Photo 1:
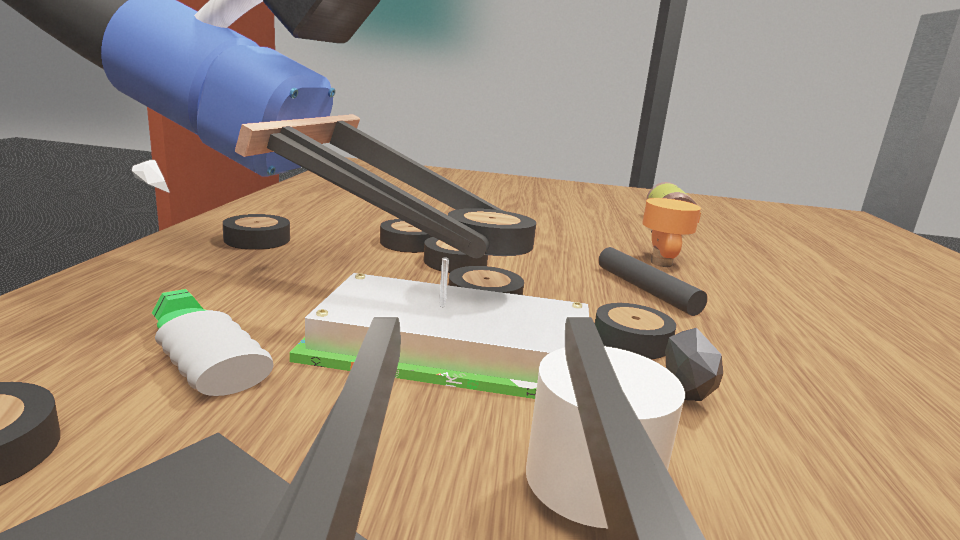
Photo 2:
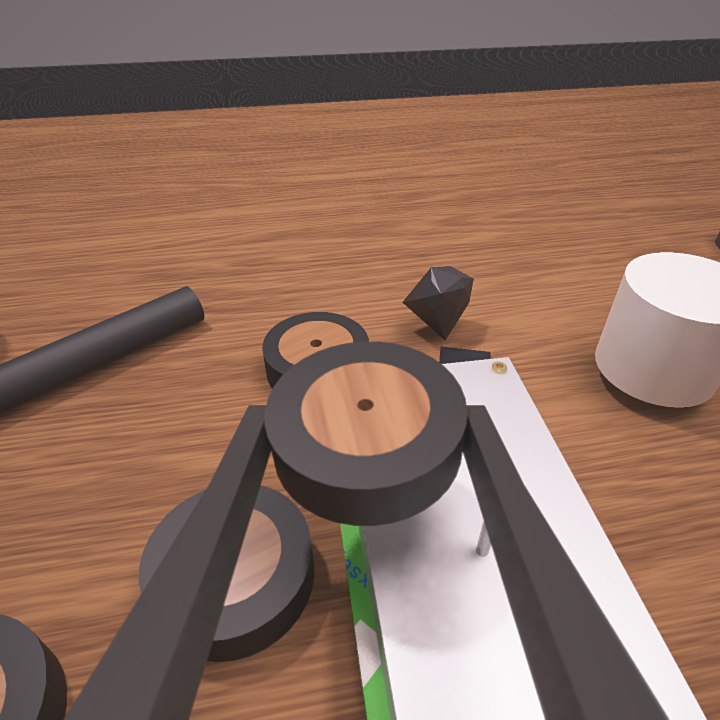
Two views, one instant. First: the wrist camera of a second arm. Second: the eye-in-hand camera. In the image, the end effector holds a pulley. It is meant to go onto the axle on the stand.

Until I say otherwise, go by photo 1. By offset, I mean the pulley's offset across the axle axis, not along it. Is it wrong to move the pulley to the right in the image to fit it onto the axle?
Yes
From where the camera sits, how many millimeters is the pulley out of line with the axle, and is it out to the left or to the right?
20.1 mm, to the right
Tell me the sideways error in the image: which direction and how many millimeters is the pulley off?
Right, 20.1 mm
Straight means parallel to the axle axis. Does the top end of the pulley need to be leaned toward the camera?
Yes
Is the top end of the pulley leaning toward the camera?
No
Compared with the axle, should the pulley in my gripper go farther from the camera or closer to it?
It should go closer to the camera.
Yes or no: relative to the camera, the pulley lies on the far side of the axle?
Yes
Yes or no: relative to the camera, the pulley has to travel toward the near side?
Yes
